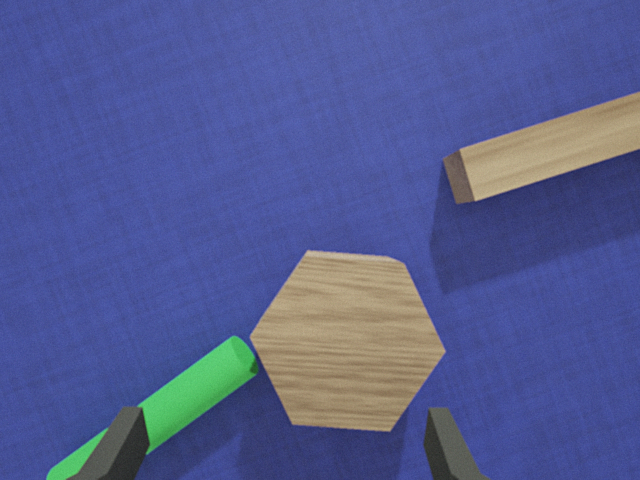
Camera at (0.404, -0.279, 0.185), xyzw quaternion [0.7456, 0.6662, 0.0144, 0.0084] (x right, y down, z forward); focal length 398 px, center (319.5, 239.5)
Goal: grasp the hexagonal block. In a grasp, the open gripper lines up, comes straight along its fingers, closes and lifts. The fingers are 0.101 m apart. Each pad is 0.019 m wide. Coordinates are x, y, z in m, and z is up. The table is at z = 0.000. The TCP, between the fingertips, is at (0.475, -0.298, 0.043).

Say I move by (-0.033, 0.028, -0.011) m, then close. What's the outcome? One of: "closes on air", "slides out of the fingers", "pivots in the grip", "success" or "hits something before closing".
success

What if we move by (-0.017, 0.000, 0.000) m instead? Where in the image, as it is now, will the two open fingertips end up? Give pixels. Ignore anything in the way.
(140, 379) and (420, 381)

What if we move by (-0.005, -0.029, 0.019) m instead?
(26, 450) and (349, 450)
